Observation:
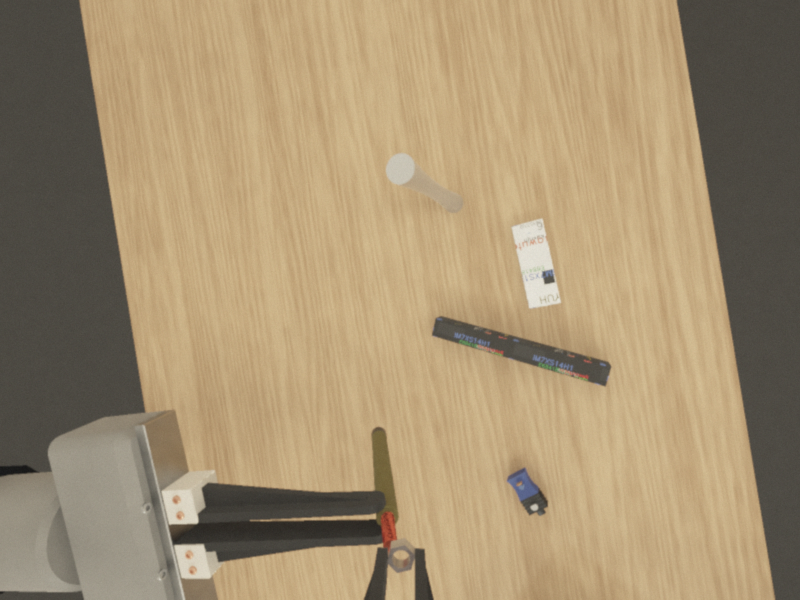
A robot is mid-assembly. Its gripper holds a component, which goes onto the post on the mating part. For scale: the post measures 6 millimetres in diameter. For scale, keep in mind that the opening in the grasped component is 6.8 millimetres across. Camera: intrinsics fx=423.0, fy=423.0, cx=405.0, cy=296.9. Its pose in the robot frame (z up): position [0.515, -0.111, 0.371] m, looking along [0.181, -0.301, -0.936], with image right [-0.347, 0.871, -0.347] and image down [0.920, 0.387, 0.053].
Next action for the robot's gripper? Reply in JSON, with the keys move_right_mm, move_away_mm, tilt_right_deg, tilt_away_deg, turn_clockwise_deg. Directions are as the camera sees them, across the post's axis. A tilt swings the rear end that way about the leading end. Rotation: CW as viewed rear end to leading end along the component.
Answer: {"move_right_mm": -3.9, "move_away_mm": -0.7, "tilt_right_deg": 7, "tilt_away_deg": 2, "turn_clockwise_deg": 0}

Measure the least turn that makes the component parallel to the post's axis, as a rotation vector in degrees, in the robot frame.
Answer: [-7, -1, -1]

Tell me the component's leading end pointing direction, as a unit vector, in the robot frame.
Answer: [0.17, -0.28, -0.94]

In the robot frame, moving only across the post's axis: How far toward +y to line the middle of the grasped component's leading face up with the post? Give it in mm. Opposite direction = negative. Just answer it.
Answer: -3.4
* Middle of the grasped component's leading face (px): [401, 551]
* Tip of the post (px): [390, 546]
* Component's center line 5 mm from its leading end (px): [400, 559]
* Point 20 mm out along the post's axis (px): [394, 581]
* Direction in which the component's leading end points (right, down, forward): [0.02, 0.00, 1.00]
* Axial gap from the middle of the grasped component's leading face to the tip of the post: 3.0 mm
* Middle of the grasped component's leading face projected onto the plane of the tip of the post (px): [400, 546]
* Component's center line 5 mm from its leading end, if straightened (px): [402, 559]
